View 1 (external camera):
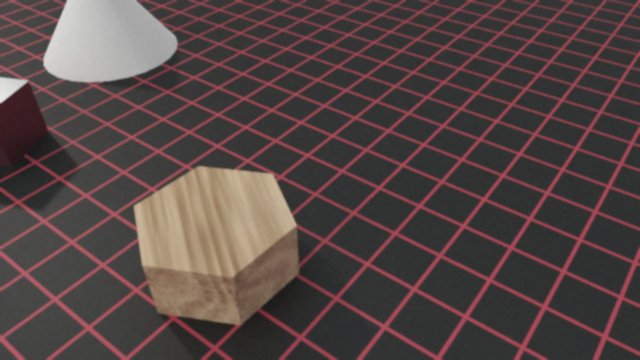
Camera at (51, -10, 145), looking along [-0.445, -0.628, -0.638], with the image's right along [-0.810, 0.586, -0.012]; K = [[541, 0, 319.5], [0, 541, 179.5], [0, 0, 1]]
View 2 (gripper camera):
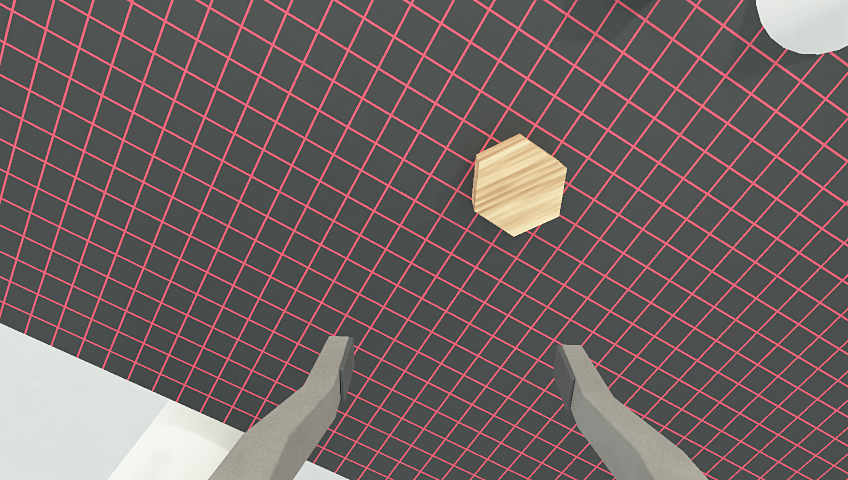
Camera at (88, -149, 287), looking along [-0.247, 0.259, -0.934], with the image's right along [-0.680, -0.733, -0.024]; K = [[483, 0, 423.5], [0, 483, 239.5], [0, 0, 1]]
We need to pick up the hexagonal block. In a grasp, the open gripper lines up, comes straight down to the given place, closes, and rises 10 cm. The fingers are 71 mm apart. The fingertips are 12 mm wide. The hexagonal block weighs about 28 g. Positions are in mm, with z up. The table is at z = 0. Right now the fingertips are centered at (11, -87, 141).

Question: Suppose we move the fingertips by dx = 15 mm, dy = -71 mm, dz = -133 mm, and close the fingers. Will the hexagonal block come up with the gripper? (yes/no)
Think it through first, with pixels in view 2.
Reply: Open fingertips: (460, 129) and (586, 133)
Their height above the table: 9 mm
Way in: clear.
The fingers overlap it by 15 mm from their tips.
They only catch its edge, so the first finger pushes it aside.
Answer: no

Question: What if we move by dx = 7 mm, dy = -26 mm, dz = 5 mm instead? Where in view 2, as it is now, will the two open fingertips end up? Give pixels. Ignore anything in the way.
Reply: (390, 301) and (607, 309)
